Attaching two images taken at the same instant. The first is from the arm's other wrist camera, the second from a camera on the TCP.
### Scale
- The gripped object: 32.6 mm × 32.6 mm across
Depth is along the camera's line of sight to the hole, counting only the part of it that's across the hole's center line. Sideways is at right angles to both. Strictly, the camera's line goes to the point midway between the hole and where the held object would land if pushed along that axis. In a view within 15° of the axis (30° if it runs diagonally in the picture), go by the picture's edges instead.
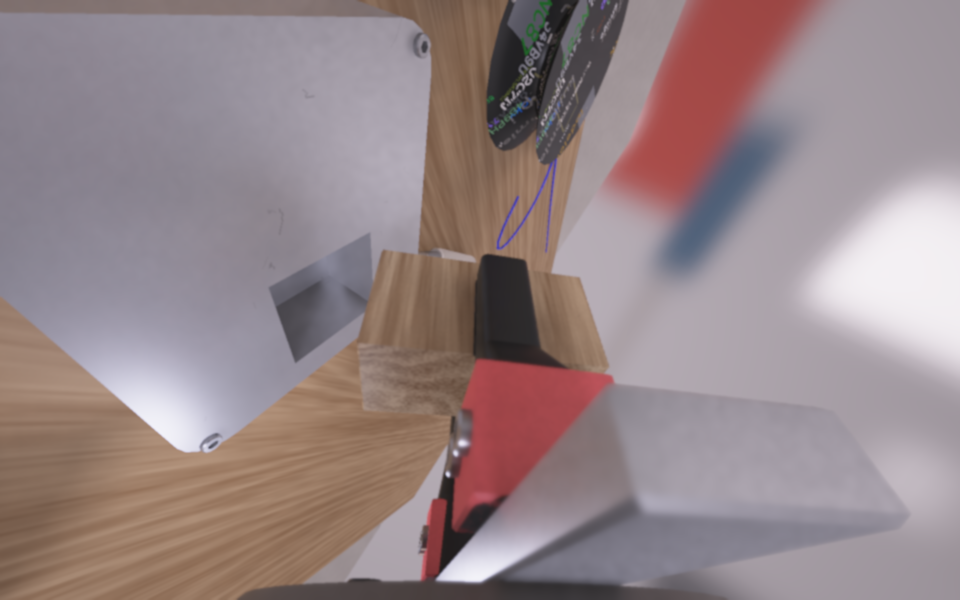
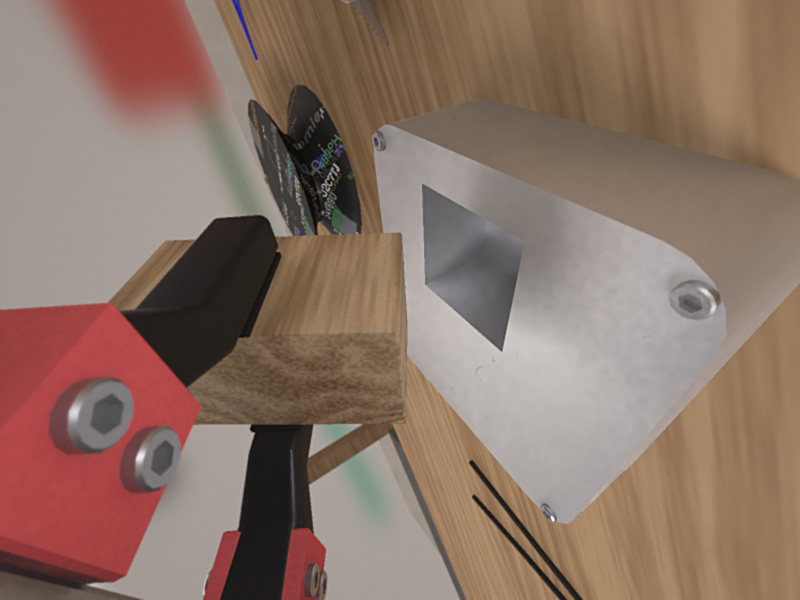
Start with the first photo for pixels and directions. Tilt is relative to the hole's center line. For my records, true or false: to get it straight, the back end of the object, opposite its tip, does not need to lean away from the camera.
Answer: True
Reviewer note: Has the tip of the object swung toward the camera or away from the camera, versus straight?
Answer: The tip has swung 19.0° toward the camera.
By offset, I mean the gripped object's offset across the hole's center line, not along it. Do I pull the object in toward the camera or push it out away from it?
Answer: Push it out away from the camera, 6 mm.
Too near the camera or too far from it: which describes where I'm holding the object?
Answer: Too near the camera.
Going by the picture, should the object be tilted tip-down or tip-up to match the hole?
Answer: tip-up
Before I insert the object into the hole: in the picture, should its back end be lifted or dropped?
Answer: Dropped
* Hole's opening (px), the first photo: (332, 298)
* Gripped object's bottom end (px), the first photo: (372, 329)
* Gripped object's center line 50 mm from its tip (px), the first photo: (539, 347)
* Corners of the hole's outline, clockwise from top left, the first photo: (268, 287), (370, 231), (374, 305), (295, 363)
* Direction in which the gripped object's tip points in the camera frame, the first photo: [-0.98, -0.12, -0.16]
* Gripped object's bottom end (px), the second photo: (404, 327)
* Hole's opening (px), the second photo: (462, 268)
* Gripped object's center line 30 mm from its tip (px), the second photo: (282, 329)
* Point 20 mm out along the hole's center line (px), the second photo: (397, 300)
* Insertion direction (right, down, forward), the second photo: [0.84, -0.41, 0.36]
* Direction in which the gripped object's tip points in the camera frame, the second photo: [1.00, -0.02, -0.06]
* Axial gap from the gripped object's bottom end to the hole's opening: 21 mm
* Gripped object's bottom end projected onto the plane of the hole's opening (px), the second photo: (471, 291)
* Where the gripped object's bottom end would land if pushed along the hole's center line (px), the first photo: (319, 293)
